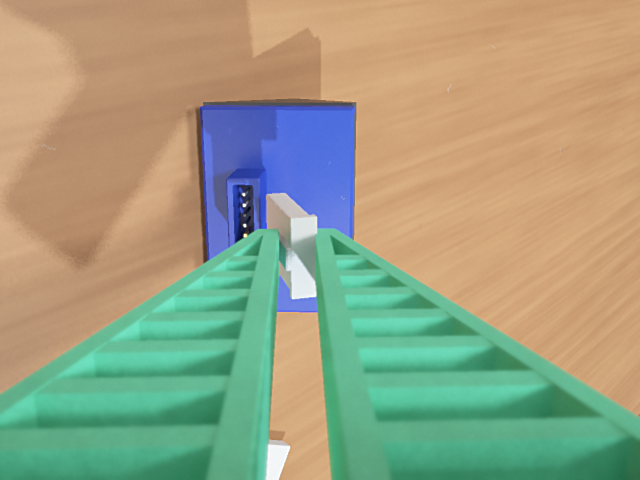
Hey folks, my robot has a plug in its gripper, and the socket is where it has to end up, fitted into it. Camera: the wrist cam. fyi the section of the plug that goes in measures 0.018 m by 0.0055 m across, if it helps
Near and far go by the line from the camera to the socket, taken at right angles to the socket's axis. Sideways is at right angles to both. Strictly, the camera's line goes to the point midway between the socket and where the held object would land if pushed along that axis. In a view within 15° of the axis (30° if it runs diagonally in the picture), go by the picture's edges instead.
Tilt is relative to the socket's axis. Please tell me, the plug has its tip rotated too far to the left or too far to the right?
Too far to the left.
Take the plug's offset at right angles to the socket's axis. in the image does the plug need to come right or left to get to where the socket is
left
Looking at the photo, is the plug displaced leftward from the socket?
No
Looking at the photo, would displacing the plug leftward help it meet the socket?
Yes
